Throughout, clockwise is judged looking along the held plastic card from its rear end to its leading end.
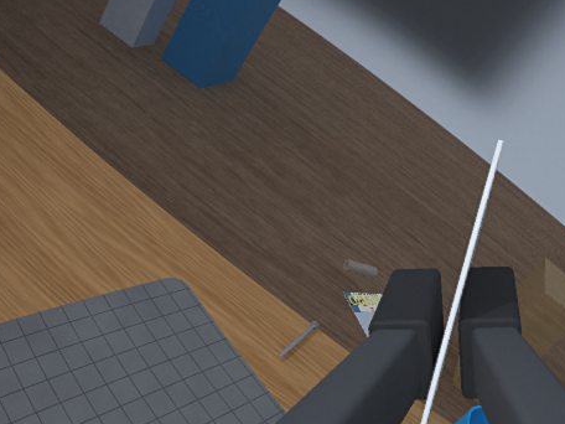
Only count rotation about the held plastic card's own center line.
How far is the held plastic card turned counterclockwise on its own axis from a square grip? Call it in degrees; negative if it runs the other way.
-17
